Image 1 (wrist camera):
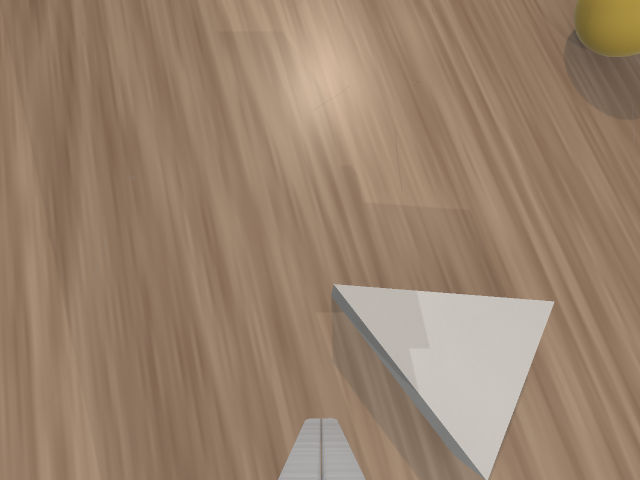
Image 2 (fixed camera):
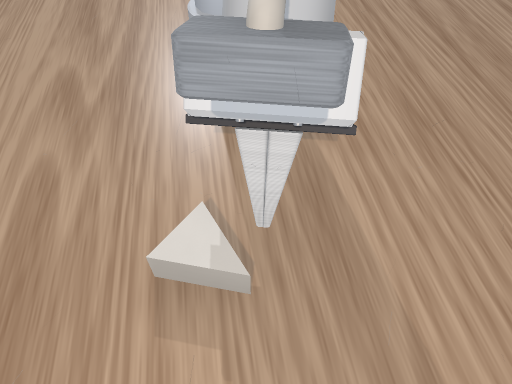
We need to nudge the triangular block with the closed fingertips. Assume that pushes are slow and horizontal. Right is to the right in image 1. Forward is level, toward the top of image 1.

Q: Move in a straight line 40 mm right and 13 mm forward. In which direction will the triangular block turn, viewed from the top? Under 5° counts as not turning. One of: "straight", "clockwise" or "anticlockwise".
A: anticlockwise
